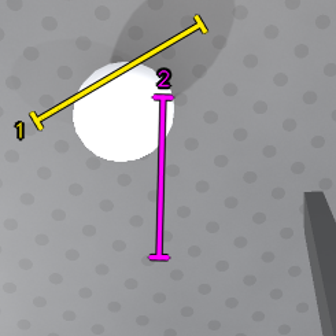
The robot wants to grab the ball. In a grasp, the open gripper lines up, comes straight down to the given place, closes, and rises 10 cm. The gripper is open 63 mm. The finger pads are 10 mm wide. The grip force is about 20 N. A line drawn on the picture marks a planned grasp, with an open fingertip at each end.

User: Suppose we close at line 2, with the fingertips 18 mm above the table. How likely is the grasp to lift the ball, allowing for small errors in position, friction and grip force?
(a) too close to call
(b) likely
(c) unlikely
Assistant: c
